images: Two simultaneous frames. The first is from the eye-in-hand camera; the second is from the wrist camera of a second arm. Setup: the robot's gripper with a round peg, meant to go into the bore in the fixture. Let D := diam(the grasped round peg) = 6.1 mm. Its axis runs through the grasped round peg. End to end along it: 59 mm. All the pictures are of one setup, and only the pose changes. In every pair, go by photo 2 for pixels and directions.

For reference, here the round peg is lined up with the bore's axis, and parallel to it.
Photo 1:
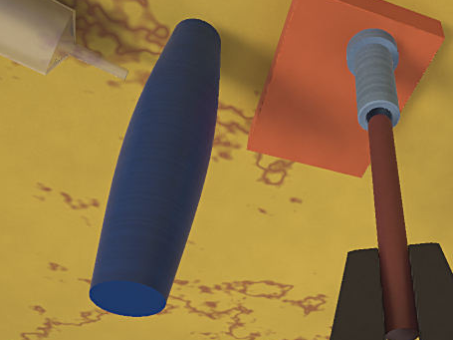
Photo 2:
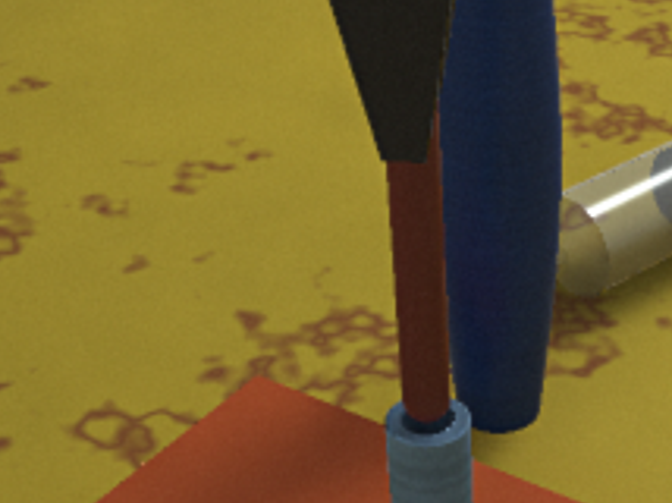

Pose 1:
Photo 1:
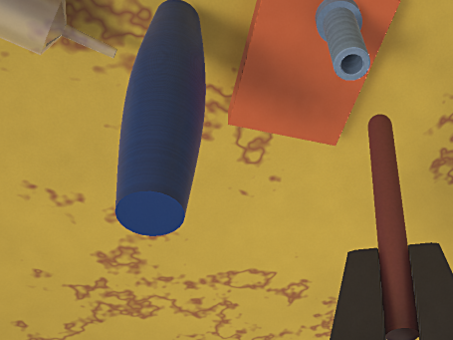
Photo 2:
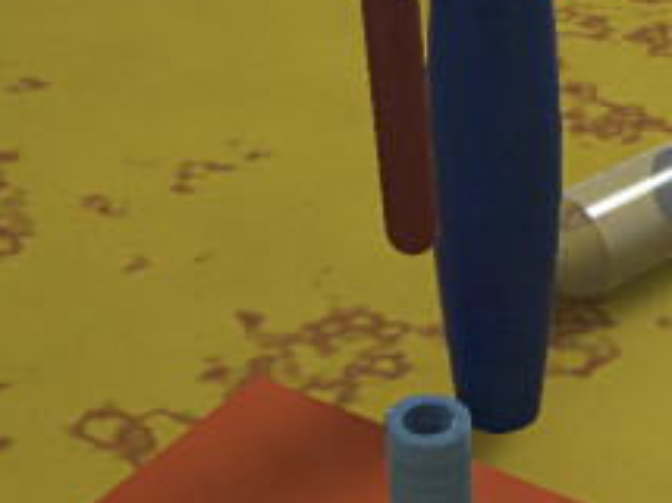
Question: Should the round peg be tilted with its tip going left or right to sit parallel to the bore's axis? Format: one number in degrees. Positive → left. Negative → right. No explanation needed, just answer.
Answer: 2.0

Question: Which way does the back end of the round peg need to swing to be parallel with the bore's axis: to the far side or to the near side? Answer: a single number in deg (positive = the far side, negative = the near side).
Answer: -7.9
